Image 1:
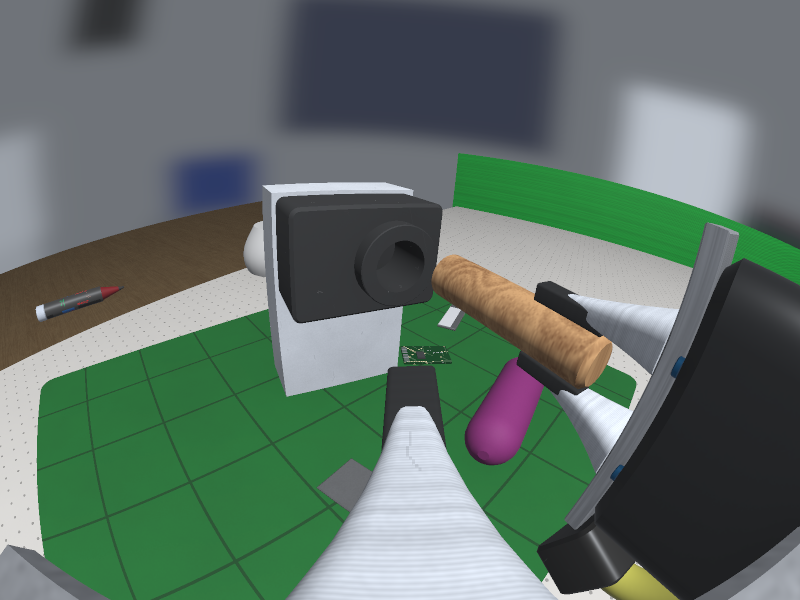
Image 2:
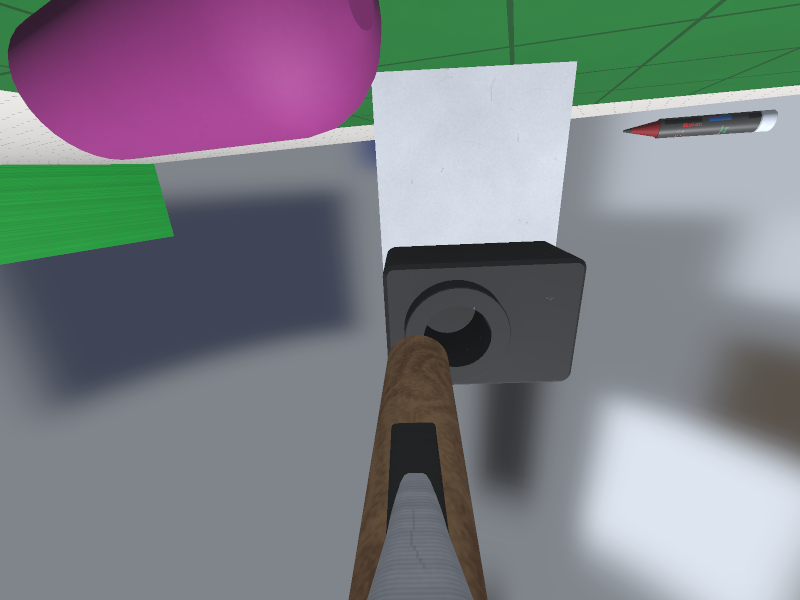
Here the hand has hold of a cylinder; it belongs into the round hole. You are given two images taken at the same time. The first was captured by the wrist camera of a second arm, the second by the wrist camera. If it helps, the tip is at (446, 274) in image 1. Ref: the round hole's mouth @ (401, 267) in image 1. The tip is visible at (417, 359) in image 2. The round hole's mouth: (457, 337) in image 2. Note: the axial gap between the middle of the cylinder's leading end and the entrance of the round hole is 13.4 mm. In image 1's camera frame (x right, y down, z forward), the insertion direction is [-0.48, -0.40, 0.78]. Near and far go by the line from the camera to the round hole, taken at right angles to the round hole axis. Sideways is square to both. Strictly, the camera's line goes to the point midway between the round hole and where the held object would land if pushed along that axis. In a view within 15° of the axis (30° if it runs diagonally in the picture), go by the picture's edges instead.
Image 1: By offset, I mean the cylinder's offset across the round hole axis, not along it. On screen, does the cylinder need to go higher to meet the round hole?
No
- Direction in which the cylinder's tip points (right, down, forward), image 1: [-0.51, -0.40, 0.76]
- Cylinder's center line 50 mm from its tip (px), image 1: (539, 328)
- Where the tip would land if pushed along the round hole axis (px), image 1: (429, 263)
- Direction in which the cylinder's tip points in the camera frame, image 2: [0.05, -0.35, 0.94]
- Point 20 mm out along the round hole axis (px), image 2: (467, 368)
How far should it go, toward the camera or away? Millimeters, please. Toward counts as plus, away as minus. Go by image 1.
+12.0 mm
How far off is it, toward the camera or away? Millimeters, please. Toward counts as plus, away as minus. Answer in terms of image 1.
-12.0 mm
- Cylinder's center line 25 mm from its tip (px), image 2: (417, 411)
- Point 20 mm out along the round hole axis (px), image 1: (426, 284)
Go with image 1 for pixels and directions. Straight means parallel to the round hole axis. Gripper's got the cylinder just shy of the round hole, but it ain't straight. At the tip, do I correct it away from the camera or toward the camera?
Away
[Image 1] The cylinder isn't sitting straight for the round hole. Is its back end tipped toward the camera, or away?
Away
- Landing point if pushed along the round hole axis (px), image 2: (416, 339)
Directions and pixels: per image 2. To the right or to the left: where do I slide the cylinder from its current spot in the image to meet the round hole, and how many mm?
To the right, 14.1 mm
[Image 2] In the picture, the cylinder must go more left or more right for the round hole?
More right
